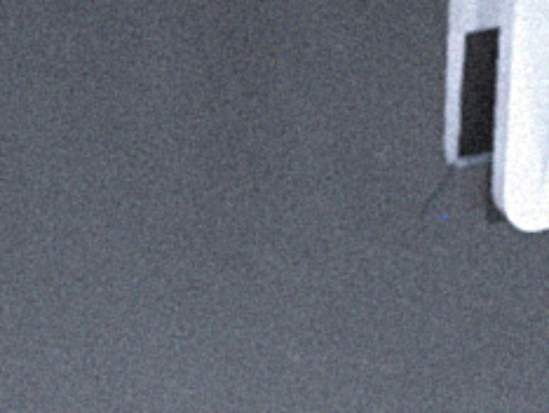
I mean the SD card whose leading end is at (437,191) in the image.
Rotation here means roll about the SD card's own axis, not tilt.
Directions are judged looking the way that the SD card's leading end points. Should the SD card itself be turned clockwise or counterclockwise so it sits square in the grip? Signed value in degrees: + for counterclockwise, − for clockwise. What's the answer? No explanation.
-28
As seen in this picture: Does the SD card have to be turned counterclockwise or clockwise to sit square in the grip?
counterclockwise
